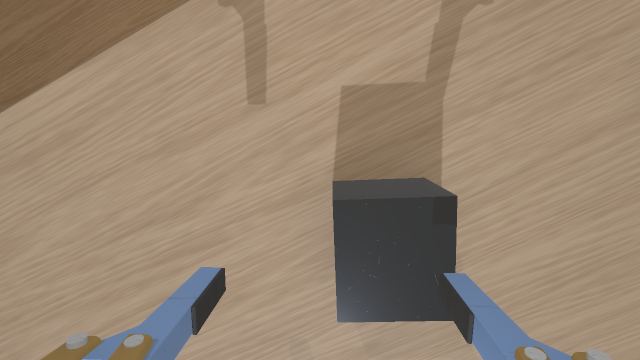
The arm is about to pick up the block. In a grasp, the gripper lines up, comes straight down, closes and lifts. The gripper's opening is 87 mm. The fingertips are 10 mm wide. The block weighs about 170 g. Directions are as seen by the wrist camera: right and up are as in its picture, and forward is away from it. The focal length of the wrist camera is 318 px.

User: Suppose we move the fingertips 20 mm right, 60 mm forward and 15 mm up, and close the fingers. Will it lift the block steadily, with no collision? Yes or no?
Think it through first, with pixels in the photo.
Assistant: Open fingertips: (288, 223) and (434, 225)
Their height above the table: 12 mm
Way in: clear.
The fingers overlap it by 41 mm from their tips.
Width at the pads: 57 mm
Once gripped, the pads press on it head-on.
Weight: about 170 g
Center of mass: (385, 242), 5 mm horizontally from the middle of where it's gripped
The pads can hold that.
Answer: Yes

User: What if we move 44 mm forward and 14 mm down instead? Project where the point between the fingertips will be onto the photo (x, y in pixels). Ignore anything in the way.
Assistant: (328, 281)

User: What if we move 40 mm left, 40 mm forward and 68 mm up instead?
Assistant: (252, 130)
